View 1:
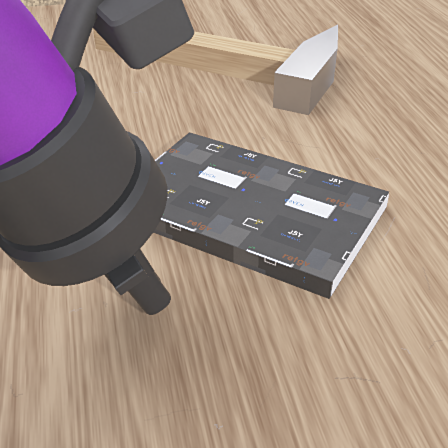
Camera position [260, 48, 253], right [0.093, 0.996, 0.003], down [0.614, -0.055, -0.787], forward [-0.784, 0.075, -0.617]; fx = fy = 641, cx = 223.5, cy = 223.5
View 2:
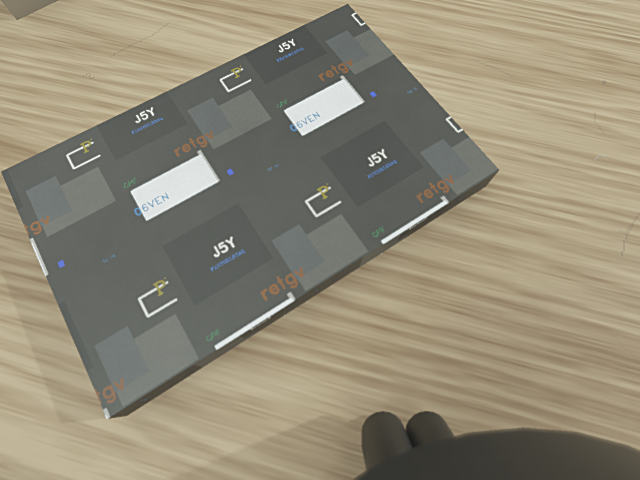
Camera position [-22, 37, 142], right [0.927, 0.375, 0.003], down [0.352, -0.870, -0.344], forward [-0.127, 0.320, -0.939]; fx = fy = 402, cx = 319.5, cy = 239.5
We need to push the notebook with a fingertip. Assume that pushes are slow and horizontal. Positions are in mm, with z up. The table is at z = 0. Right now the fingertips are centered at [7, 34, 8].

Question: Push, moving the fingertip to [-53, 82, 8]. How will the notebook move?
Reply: It slides along with almost no turn.
